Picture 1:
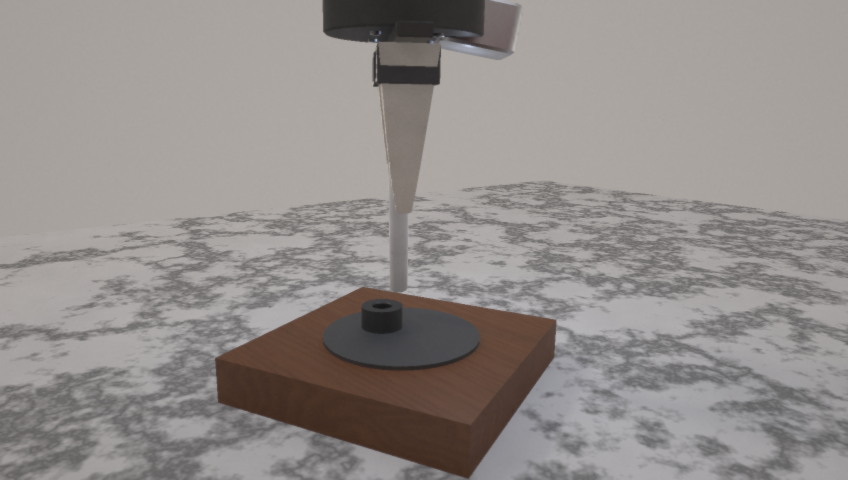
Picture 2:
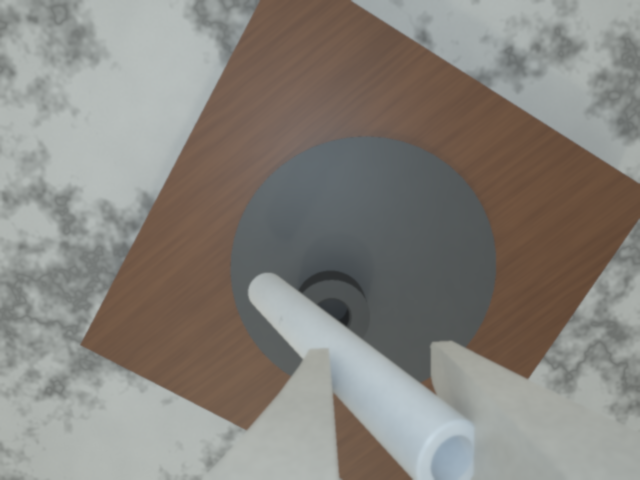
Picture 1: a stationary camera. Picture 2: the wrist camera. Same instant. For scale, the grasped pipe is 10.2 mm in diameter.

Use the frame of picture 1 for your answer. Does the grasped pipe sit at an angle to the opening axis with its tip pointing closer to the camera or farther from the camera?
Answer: farther
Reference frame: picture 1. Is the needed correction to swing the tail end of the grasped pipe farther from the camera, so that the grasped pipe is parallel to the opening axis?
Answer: yes
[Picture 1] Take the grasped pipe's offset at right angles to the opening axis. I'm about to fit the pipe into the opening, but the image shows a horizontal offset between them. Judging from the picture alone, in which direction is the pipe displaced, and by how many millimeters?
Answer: Right, 9.2 mm.
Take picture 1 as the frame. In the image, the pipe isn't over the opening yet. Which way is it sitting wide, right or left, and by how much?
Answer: Right, 9.2 mm
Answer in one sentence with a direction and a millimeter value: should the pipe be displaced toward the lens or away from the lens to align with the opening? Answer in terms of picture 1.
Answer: It should be displaced 18.1 mm toward the lens.
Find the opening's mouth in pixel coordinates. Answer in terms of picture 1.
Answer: x=382, y=305
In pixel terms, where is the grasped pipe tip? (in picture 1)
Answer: x=398, y=286
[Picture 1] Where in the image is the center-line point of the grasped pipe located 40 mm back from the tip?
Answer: x=398, y=228
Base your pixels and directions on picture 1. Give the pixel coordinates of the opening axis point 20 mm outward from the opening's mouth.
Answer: x=382, y=269
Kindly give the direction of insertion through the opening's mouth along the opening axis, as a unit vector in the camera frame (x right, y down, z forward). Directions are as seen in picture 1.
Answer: [-0.01, 0.98, 0.22]
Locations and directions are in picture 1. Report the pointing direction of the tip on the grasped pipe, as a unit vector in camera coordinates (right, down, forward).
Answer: [-0.02, 0.82, 0.58]
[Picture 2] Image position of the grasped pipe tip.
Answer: x=266, y=290
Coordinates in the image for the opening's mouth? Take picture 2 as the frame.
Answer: x=331, y=317
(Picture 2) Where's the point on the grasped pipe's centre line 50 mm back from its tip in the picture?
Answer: x=348, y=364
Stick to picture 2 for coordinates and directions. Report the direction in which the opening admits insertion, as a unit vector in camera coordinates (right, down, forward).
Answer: [-0.02, -0.17, 0.98]
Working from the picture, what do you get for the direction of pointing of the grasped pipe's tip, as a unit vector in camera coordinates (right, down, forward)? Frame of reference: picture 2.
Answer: [-0.40, -0.17, 0.90]
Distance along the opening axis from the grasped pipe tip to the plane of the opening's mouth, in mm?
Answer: 4.8 mm
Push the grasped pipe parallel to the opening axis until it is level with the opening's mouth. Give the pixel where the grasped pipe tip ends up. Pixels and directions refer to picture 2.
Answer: x=268, y=286
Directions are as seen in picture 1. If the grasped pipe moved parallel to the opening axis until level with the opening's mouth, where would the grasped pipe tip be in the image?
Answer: x=398, y=294
